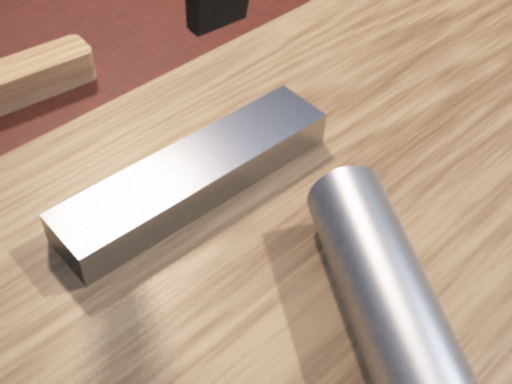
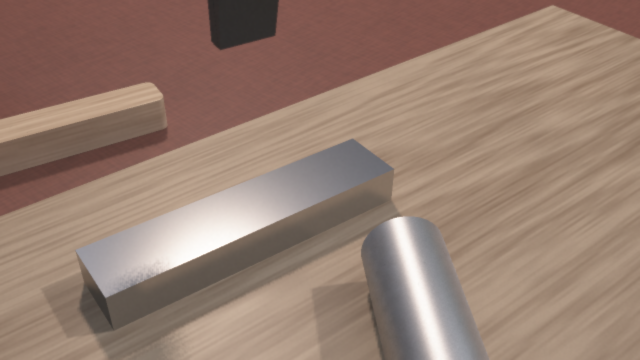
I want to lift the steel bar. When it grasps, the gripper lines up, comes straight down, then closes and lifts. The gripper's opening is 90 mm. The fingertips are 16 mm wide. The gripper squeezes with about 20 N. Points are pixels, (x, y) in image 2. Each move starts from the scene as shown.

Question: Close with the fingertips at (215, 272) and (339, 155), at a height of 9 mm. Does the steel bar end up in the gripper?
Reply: No.

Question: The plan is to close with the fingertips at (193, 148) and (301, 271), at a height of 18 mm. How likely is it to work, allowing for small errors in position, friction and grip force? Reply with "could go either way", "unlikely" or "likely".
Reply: could go either way

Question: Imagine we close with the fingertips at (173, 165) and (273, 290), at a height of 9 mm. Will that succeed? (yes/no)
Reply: yes

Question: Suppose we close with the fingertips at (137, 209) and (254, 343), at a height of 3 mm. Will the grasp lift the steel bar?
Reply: Yes

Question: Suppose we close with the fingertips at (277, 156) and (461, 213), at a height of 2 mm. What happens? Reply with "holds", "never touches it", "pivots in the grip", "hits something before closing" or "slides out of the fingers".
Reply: pivots in the grip

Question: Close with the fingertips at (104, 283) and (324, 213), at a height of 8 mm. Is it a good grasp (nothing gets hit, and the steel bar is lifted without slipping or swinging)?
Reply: No
